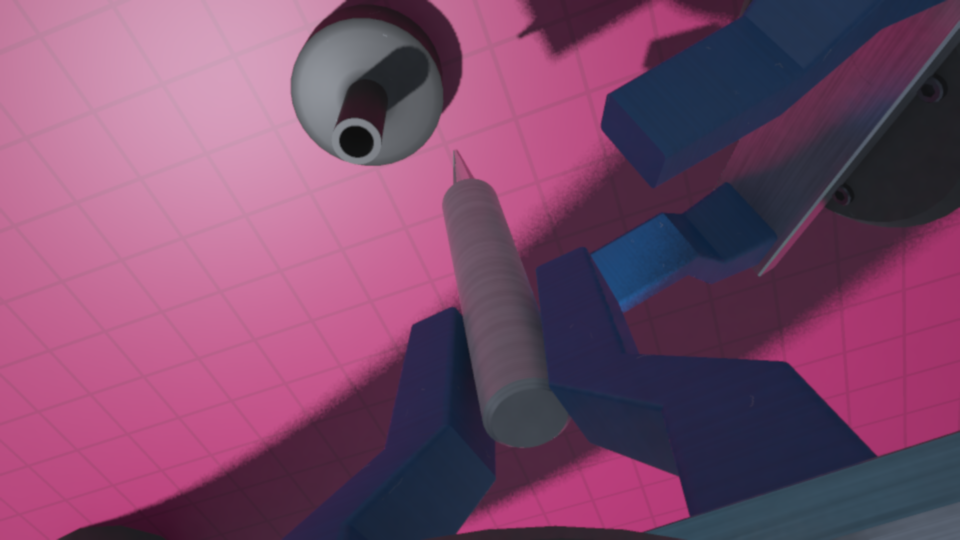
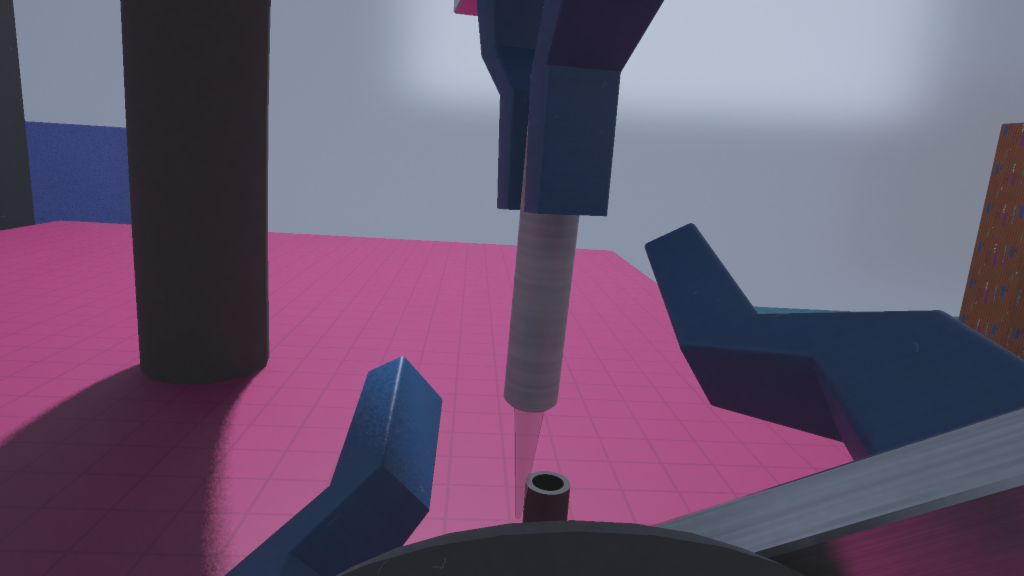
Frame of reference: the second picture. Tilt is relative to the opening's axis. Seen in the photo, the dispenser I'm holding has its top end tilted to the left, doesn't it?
No

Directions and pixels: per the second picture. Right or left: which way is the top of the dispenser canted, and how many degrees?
Right, 1.6 degrees

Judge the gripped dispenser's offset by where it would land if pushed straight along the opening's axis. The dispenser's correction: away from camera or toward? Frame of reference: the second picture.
Away from the camera.

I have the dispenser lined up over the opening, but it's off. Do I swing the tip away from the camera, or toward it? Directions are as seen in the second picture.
Toward the camera.

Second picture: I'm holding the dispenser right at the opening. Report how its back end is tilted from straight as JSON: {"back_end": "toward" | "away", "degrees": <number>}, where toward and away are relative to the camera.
{"back_end": "toward", "degrees": 4.6}

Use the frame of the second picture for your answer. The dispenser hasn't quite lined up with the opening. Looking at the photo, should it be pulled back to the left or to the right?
It should be pulled back to the right.
